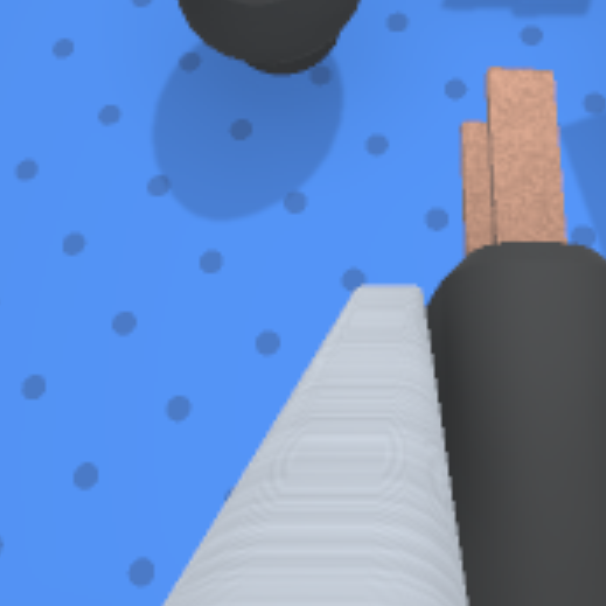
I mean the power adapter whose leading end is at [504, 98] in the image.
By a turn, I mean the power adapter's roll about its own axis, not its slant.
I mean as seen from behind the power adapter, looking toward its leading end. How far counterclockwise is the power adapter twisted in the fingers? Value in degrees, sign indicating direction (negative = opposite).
-7
